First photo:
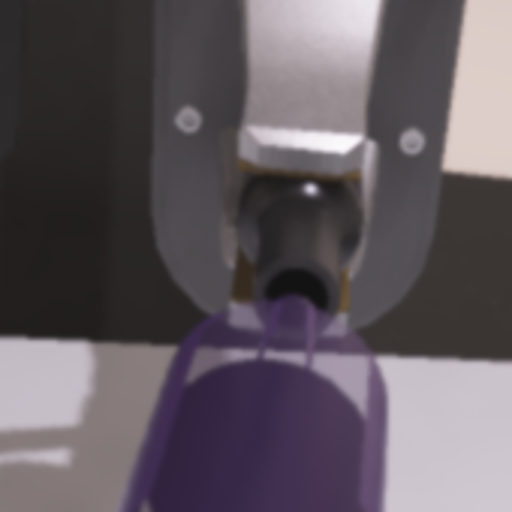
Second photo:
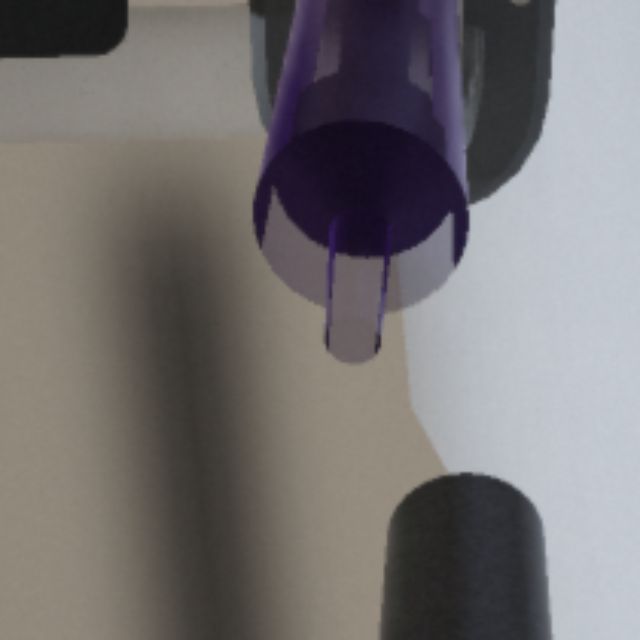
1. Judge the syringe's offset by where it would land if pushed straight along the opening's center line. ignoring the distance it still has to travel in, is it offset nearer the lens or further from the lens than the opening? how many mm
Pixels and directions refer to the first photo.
nearer the lens, 10 mm
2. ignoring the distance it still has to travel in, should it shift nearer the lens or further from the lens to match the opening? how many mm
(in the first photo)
further from the lens, 10 mm
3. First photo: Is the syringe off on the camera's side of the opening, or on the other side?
the camera's side
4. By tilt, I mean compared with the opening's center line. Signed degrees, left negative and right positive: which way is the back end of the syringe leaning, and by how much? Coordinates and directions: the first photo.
-2.8°
